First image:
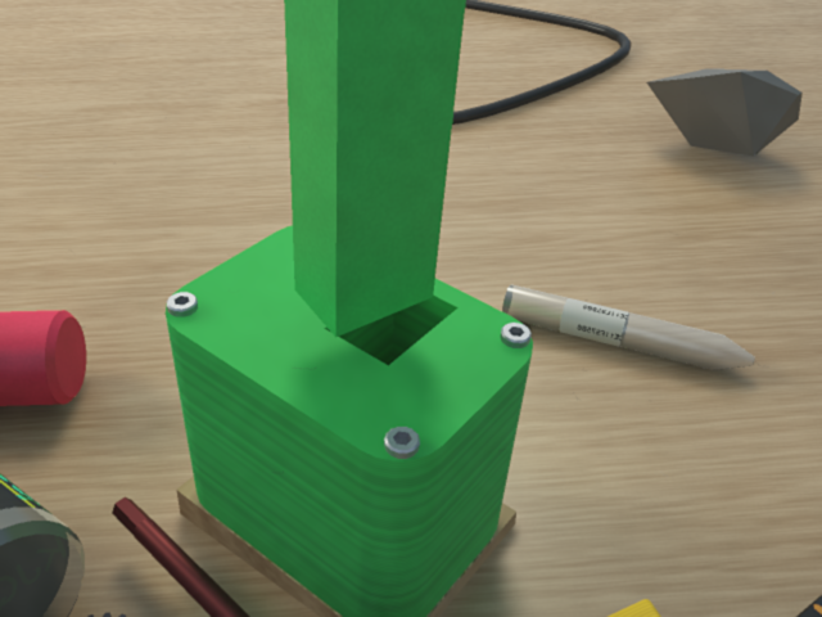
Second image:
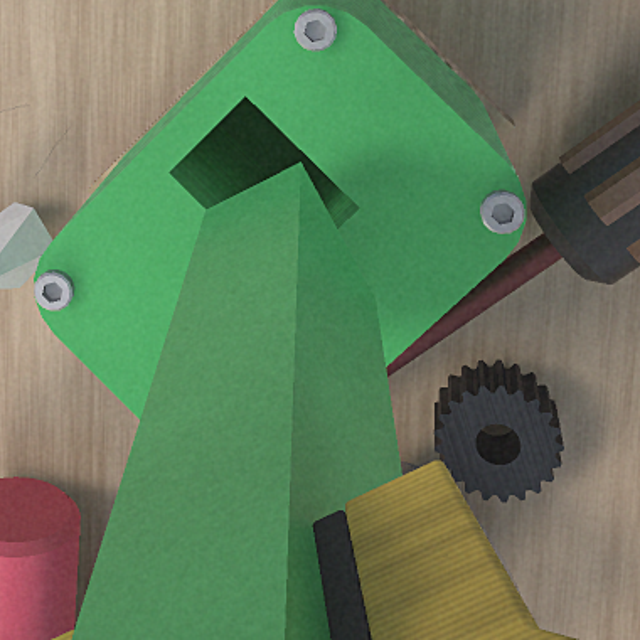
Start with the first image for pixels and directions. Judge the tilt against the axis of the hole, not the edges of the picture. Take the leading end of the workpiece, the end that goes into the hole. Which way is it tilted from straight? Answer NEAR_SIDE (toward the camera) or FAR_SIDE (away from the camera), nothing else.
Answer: FAR_SIDE
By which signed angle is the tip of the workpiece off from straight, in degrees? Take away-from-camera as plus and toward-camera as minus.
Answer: +2.6°
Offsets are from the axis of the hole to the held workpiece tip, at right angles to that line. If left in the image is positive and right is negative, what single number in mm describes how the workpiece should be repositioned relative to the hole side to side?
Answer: -5.9 mm
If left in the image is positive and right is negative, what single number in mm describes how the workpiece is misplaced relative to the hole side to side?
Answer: +5.9 mm
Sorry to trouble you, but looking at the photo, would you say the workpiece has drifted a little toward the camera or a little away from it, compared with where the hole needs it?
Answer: toward
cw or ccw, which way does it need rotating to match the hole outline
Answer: ccw
